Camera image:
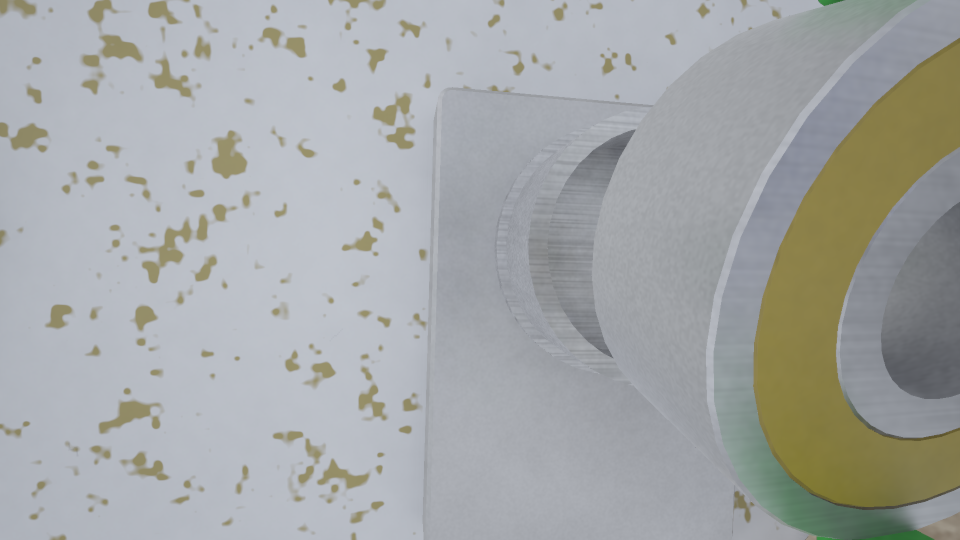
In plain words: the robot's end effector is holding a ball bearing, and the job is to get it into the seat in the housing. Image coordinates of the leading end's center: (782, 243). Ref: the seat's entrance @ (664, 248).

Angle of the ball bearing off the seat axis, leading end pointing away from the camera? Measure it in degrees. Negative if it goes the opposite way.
-3
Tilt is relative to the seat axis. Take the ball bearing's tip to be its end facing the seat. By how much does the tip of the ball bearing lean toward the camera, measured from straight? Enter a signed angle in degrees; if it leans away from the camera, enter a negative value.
3°
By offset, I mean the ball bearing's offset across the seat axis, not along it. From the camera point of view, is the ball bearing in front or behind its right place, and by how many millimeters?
In front, 6.8 mm
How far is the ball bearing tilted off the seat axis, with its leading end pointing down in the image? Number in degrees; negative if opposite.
-15
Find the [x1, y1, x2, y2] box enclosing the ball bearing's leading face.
[592, 14, 949, 422]
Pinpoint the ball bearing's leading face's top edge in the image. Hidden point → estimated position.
(832, 15)
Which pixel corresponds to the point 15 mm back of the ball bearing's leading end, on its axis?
(952, 290)
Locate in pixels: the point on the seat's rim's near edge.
(547, 251)
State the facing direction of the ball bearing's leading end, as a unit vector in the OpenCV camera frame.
[-0.22, -0.28, 0.94]
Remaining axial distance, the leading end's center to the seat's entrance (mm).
33.3 mm
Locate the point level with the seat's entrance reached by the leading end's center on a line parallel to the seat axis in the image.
(629, 248)
